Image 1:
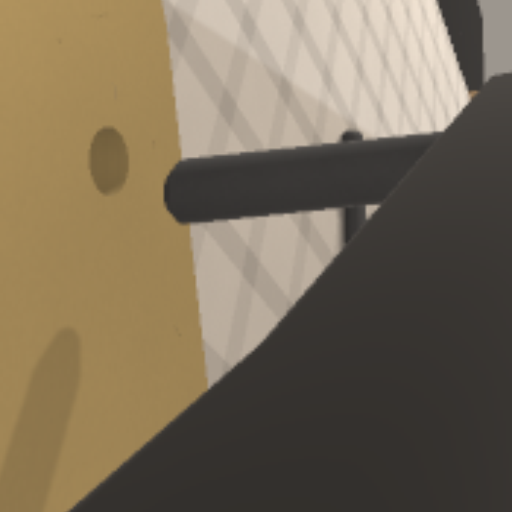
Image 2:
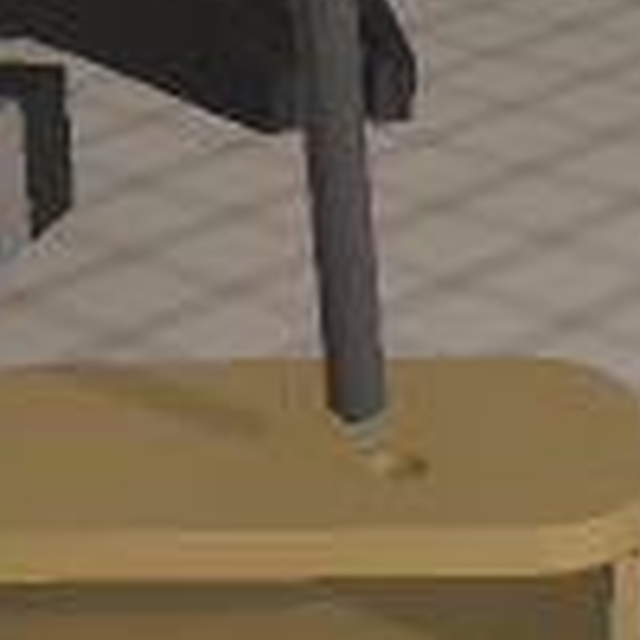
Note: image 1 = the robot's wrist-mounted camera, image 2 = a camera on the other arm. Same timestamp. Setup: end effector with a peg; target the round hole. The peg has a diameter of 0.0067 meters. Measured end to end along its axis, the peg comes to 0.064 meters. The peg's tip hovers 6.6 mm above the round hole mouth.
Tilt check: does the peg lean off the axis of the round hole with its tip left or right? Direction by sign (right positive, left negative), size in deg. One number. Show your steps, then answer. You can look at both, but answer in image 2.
Tip at (357, 412)
30 mm back along its center line: (337, 162)
If it were straight, that would be at (351, 160)
The difference has a component of 13.8 px left
At about 9.34 px/mm, that's 13.8 / 9.34 = 1.5 mm
Its back end leans asin(1.5 / 30) = 3° that way, so its tip points right
=> 3
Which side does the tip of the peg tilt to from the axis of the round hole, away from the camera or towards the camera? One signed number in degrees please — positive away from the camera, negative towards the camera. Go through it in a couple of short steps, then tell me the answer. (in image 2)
If it were straight, the peg would be seen about 65° from end-on
It's seen about 64° from end-on
Its back end leans 65 - 64 = 1° towards the camera, so its tip points away from the camera
=> 1
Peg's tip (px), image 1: (173, 192)
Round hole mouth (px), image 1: (109, 161)
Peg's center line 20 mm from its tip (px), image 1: (363, 172)
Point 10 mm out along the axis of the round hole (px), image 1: (201, 146)
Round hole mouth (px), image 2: (396, 466)
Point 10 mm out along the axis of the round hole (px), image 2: (394, 385)
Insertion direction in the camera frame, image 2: [0.03, 0.88, 0.47]
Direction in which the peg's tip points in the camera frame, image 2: [0.08, 0.87, 0.49]
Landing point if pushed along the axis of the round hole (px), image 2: (358, 465)
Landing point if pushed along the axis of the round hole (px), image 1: (112, 202)
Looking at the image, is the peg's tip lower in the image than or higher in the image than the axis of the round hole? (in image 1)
Lower
